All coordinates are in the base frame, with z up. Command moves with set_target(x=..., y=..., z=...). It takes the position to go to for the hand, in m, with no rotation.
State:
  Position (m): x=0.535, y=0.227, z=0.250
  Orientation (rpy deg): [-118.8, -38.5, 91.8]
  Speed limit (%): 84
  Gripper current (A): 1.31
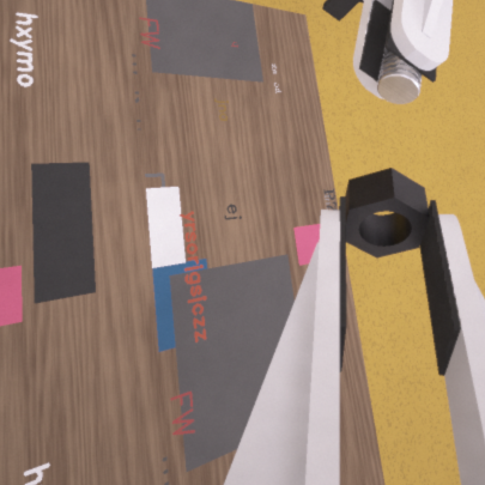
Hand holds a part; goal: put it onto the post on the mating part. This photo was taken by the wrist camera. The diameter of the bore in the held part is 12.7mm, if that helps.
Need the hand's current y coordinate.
0.227 m

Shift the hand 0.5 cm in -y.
set_target(x=0.535, y=0.222, z=0.250)
